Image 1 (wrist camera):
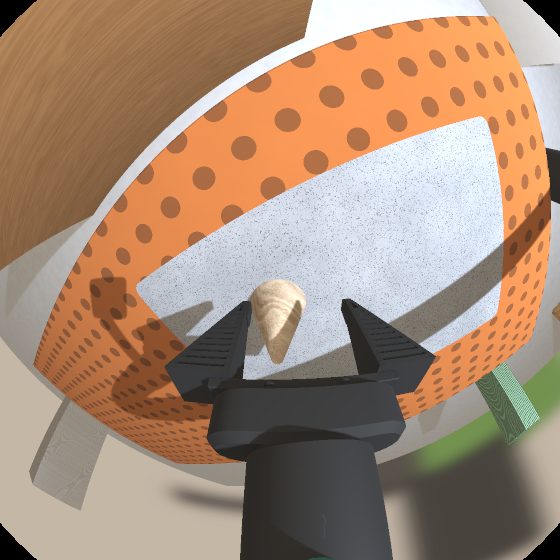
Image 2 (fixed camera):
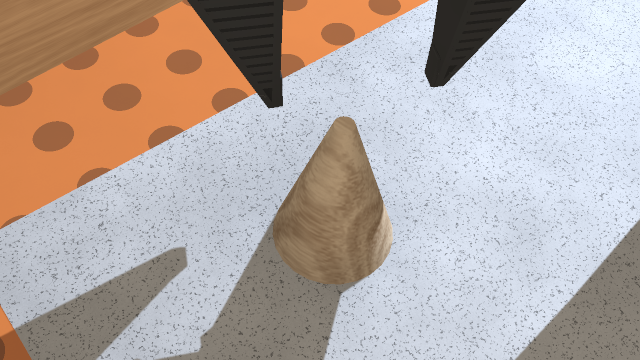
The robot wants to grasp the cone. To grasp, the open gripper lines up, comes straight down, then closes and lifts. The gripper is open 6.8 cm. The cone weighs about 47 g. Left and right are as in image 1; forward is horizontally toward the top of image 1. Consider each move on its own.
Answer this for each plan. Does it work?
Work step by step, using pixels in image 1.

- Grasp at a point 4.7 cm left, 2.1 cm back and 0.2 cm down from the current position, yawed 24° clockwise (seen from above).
Open fingertips: (197, 311) and (275, 337)
Their height above the table: 5.4 cm
Way in: a finger hits the cone at (274, 361).
Answer: No

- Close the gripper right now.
Open fingertips: (251, 306) and (341, 304)
Their height above the table: 5.6 cm
Way in: clear.
Between the pads: nothing. They close 2.2 cm to the side of it.
Answer: No
